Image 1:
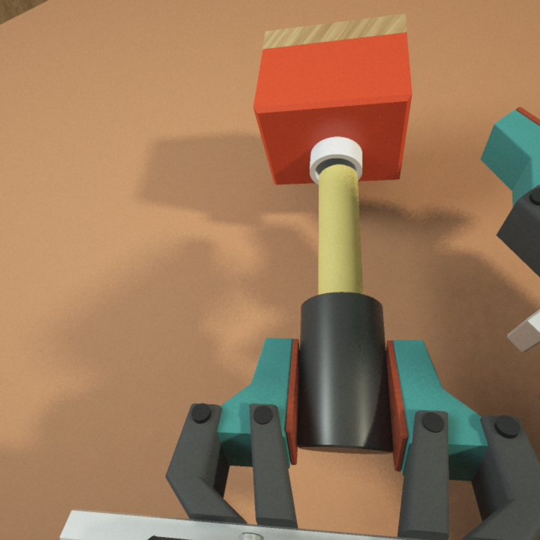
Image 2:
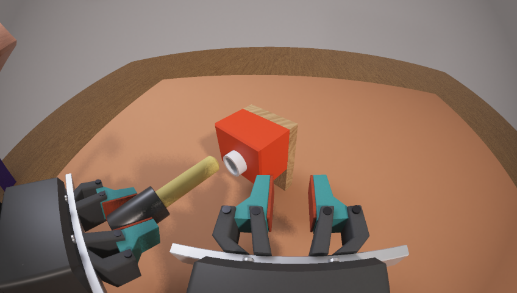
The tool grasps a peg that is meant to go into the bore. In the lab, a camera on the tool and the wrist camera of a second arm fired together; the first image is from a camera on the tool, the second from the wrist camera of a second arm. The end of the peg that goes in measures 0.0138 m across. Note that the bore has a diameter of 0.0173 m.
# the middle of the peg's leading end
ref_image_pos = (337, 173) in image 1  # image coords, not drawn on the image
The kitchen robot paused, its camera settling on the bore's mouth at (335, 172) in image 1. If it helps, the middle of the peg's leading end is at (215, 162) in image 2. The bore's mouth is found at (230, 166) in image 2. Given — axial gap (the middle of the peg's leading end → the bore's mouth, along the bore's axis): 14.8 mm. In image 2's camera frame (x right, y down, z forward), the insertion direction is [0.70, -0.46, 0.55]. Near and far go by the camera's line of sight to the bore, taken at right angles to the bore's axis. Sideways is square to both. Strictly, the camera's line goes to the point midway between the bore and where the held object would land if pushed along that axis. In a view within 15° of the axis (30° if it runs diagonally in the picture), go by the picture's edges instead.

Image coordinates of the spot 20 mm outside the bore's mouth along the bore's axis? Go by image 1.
(334, 212)
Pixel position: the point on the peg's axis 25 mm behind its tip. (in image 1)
(339, 231)
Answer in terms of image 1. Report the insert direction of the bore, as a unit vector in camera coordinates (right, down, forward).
[0.10, -0.89, 0.45]
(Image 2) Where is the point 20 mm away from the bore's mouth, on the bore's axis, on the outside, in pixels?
(212, 178)
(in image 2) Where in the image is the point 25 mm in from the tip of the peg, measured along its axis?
(189, 179)
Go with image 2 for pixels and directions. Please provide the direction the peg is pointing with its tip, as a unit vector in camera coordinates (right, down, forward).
[0.67, -0.48, 0.57]
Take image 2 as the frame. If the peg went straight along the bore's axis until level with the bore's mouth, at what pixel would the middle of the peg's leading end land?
(229, 152)
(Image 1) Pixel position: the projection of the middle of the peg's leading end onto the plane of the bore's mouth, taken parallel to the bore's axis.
(338, 143)
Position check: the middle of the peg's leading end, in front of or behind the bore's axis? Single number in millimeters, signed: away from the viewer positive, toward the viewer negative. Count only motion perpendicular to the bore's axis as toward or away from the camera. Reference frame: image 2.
-13.3
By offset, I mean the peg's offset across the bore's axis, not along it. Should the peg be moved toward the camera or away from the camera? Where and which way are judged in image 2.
away from the camera
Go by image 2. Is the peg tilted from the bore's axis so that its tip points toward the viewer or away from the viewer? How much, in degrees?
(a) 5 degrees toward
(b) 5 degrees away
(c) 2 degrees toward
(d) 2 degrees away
d
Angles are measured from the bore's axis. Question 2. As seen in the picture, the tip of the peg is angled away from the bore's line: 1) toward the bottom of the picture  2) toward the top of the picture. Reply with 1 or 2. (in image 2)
2
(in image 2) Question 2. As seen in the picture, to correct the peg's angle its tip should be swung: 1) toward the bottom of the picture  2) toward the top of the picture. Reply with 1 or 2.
1
